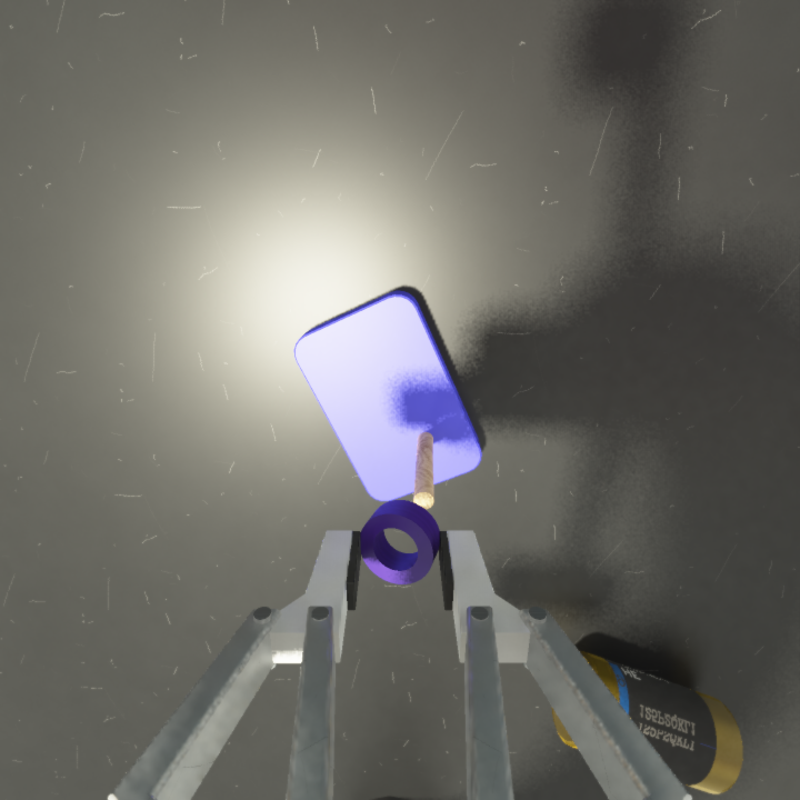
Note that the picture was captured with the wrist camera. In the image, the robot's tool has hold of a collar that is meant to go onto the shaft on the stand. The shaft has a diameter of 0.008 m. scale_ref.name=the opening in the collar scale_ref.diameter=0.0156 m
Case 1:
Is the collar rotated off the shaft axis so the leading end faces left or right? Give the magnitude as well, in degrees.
right, 15 degrees

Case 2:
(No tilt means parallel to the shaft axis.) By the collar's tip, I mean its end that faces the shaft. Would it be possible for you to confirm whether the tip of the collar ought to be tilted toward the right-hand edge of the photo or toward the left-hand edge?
It ought to be tilted toward the left-hand edge.

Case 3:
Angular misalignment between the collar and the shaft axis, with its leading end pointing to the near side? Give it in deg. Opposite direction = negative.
-5

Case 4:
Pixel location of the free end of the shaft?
[423, 500]

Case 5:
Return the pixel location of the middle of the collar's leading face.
[405, 533]

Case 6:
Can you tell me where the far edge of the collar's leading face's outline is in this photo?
[402, 565]

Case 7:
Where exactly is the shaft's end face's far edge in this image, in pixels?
[423, 509]

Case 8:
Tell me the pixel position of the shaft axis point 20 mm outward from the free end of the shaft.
[422, 531]

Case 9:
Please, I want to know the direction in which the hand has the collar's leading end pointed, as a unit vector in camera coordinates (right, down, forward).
[0.31, -0.25, 0.92]

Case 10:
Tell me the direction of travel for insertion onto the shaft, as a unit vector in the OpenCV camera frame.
[0.06, -0.35, 0.93]

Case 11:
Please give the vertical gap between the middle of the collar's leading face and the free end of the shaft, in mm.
21.7 mm

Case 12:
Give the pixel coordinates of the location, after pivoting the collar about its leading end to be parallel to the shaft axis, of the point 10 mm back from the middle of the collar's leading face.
[403, 551]

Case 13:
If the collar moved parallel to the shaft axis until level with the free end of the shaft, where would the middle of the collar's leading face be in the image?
[407, 499]
